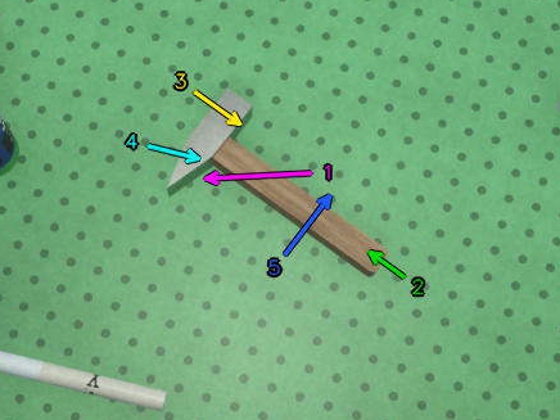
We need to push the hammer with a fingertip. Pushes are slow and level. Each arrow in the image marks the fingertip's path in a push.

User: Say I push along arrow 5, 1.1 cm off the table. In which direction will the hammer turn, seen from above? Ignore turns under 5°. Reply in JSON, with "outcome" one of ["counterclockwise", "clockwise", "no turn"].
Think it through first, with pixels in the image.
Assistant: The push goes from (285, 254) to (329, 196).
In the image, it goes mostly up.
The center of mass is at (220, 145).
The push's line passes right of the center of mass.
Pushing up, right of the center of mass, turns it counterclockwise.
Answer: {"outcome": "counterclockwise"}
